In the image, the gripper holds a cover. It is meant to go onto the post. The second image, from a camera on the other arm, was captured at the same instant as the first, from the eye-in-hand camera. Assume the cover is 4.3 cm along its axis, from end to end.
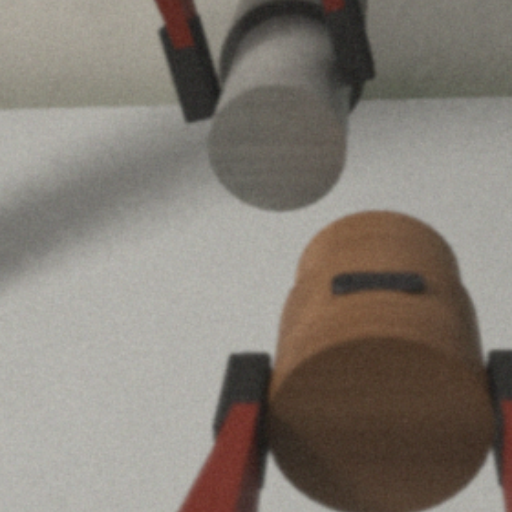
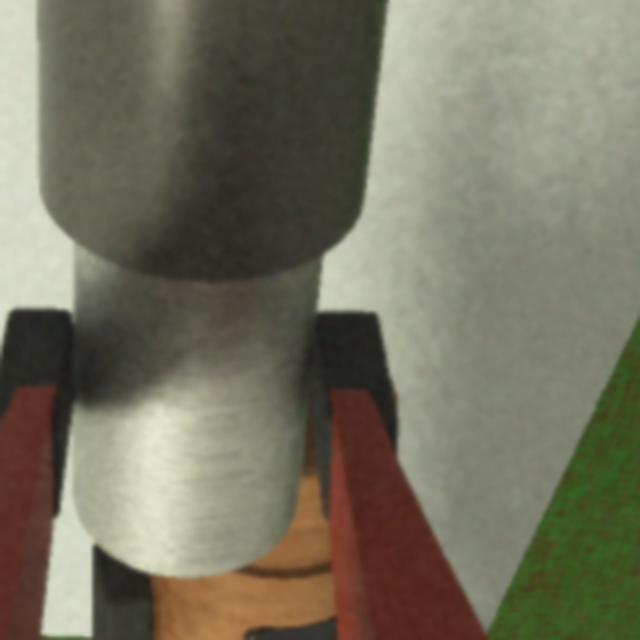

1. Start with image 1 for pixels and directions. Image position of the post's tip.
[277, 150]
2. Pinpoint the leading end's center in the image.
[378, 282]
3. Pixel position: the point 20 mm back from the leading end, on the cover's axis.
[378, 344]
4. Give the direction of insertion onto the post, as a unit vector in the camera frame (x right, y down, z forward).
[0.01, -0.44, 0.90]
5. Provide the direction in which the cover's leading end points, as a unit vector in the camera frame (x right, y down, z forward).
[0.01, -0.44, 0.90]
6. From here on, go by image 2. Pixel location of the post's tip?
[185, 488]
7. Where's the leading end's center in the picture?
[281, 392]
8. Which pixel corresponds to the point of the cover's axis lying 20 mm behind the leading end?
[271, 500]
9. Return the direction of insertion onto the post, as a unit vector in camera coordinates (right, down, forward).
[0.05, -0.86, -0.51]
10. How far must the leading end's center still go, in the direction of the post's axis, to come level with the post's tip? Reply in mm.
9.2 mm
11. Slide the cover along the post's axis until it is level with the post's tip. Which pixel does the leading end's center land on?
[286, 338]
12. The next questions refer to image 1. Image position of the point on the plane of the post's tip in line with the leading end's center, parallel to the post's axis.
[377, 258]
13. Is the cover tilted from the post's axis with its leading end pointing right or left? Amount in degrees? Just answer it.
0°
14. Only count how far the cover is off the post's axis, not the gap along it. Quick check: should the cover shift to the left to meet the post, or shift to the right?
It should shift to the left.
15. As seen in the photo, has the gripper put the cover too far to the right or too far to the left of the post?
It has put it too far to the right.
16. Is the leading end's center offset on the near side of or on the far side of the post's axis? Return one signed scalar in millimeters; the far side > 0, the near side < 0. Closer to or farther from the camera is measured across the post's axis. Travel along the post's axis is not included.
+21.4
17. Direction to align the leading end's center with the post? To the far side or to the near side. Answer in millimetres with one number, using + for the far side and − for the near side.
-21.4
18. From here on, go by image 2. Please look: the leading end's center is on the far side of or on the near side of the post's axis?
Far side
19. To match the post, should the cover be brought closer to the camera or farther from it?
Closer
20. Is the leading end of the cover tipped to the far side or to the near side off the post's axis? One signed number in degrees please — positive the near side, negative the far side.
0
